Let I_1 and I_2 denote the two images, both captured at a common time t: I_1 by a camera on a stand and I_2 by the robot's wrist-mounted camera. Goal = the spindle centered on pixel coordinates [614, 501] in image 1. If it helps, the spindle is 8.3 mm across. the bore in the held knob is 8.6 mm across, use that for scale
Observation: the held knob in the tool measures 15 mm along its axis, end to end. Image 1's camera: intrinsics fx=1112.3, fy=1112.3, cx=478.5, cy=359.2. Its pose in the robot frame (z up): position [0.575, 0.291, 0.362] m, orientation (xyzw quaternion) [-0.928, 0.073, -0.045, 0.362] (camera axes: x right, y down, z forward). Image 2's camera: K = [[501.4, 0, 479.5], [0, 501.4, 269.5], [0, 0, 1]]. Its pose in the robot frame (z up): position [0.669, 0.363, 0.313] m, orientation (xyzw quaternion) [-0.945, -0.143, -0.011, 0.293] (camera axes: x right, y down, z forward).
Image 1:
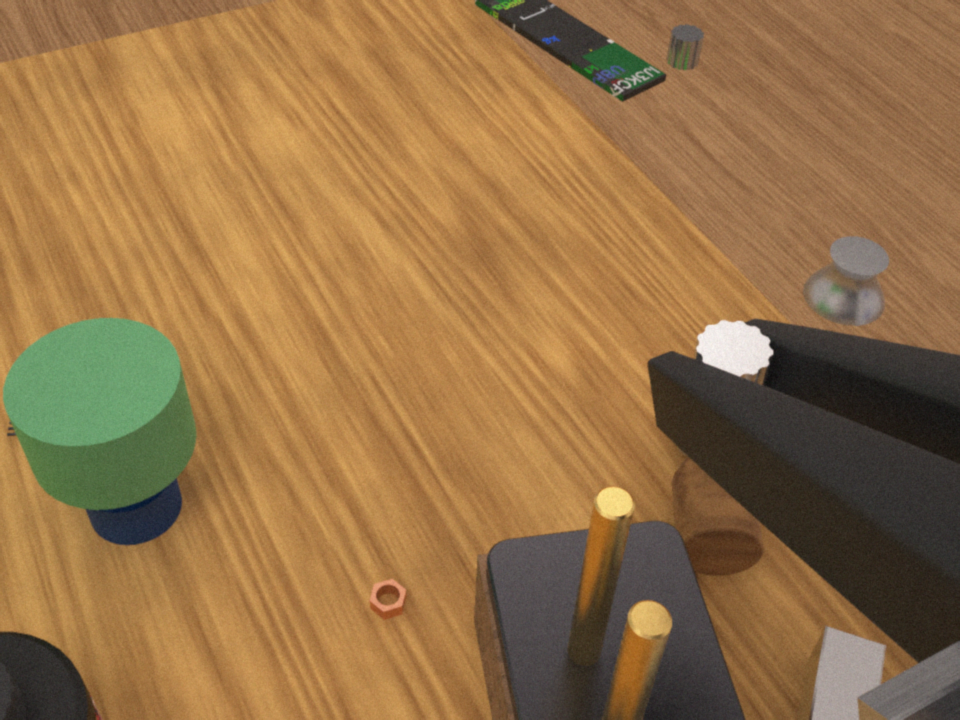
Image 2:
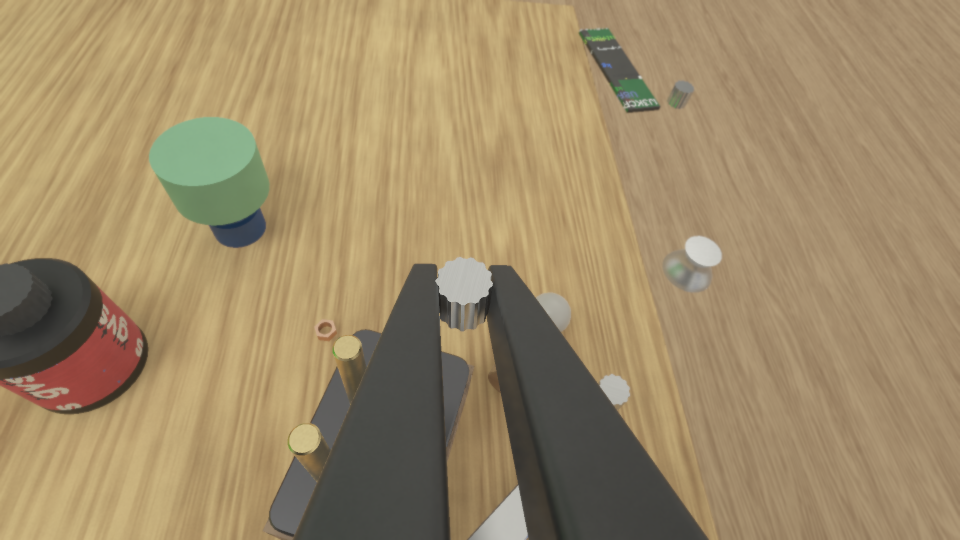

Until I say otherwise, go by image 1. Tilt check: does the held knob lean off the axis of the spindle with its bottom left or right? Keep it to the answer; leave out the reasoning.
Right
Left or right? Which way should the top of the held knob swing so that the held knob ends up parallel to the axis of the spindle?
Right
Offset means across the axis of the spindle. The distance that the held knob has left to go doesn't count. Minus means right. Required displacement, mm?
16.4 mm
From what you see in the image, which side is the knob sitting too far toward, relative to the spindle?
The right
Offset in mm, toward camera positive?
-30.8 mm
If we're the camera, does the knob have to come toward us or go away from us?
toward us
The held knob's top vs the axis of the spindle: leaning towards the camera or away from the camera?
Towards
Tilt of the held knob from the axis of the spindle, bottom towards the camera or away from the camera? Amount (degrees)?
Away, 2°
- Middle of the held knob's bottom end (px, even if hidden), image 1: (723, 394)
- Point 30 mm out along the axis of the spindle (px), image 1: (634, 406)
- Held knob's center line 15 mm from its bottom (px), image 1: (734, 348)
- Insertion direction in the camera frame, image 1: [-0.03, 0.68, 0.73]
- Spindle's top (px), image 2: (346, 347)
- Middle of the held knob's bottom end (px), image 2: (463, 307)
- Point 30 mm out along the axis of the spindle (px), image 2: (332, 293)
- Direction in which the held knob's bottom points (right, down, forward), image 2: [-0.04, 0.55, 0.83]
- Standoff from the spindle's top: 5.6 mm
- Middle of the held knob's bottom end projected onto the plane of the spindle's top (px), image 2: (462, 316)
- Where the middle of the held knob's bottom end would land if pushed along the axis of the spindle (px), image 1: (719, 411)
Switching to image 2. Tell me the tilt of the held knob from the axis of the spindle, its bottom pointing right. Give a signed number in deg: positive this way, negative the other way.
3
